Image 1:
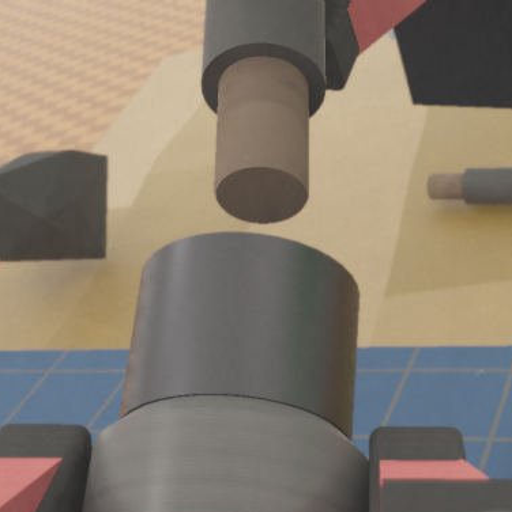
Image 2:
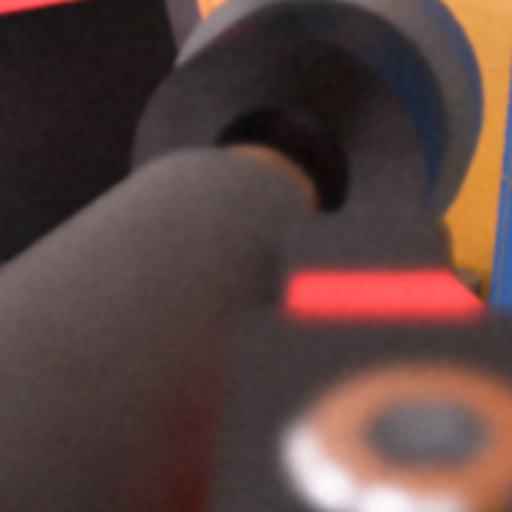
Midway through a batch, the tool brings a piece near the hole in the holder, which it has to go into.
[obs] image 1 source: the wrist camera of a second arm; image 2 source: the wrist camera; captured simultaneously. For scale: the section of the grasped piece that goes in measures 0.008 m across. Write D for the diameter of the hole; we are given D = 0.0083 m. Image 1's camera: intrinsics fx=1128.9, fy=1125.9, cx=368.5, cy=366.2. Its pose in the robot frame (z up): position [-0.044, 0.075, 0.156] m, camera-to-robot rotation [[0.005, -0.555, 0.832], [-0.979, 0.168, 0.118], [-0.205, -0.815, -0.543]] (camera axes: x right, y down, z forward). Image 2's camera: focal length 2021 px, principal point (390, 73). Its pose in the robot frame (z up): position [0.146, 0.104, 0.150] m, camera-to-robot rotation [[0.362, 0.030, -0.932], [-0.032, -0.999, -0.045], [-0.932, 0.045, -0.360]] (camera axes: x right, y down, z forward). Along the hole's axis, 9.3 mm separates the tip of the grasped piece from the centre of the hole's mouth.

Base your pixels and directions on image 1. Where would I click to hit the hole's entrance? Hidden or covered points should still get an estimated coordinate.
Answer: (251, 291)

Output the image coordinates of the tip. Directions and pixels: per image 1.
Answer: (261, 196)

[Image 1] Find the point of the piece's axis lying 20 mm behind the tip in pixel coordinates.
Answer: (264, 25)

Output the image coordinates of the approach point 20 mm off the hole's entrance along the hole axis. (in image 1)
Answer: (271, 94)

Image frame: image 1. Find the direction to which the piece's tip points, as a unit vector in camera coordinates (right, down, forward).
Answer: [0.03, 0.87, -0.50]

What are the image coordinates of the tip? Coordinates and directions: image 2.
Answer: (248, 219)

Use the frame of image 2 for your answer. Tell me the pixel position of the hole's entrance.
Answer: (277, 177)

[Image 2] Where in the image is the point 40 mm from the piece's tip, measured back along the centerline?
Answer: (66, 423)

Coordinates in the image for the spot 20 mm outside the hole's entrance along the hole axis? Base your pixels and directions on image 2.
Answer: (201, 276)

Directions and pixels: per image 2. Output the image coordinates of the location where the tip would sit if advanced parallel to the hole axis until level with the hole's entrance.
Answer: (280, 177)

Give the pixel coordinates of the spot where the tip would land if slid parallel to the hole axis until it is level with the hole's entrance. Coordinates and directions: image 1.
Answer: (251, 292)

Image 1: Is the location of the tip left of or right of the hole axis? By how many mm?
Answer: Right, 0.1 mm

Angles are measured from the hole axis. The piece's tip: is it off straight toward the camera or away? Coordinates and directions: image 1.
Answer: Toward, by 4°.

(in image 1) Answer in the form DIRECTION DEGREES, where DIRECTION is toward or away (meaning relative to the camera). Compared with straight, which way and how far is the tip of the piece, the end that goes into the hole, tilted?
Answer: toward 4

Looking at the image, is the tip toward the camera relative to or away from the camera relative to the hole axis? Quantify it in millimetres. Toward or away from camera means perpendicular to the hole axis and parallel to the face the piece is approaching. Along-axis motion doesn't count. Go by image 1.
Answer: Away, 0.1 mm

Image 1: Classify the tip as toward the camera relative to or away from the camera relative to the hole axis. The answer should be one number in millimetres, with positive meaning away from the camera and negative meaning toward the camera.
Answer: +0.1
